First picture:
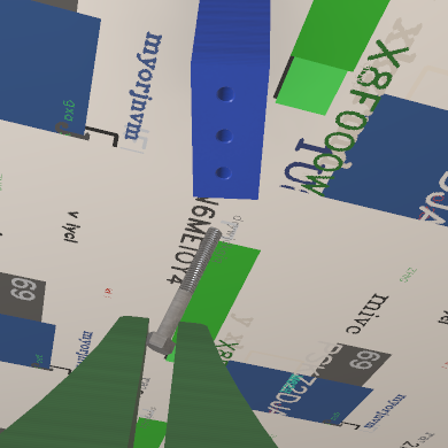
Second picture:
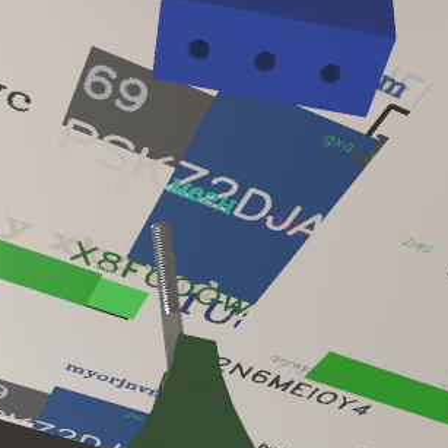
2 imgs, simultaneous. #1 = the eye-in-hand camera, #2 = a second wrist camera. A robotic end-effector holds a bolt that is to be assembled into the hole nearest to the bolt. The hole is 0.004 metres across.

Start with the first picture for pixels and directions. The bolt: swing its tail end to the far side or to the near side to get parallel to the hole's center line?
Near side

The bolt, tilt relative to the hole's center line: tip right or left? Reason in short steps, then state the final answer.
Tip at (215, 231)
20 mm back along its center line: (170, 322)
If it were straight, that would be at (208, 317)
The difference has a component of 39.0 px left
At about 5.7 px/mm, that's 39.0 / 5.7 = 6.8 mm
Its tail end leans asin(6.8 / 20) = 20° that way, so its tip points right
Answer: Right

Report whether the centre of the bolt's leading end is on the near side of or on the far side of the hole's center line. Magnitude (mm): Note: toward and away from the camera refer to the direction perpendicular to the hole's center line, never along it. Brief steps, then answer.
The first picture: tip at (215, 231), hole at (225, 94)
The second picture: tip at (160, 225), hole at (199, 49)
Let g be the gap along the axis, d the offset away from the first picture's camera, and s the offset to the right in the first picture
s ≈ 0.0 mm
In the first picture it looks 25.0 mm out along the axis: 0.58 g + 0.81 d = 25.0
In the second picture it looks -1.4 mm across the axis (right is positive): 1.0 d + 0.04 s = -1.4
Solving: g = 45.1 mm, d = -1.4 mm
Answer: Near side, 1.4 mm
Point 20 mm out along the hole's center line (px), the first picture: (221, 151)
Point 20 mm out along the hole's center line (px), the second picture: (187, 120)
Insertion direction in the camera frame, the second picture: [0.09, -0.78, 0.62]
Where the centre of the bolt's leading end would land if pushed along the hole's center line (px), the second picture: (191, 48)
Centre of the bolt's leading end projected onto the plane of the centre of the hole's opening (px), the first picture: (226, 89)

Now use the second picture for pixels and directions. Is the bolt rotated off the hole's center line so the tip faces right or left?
Left
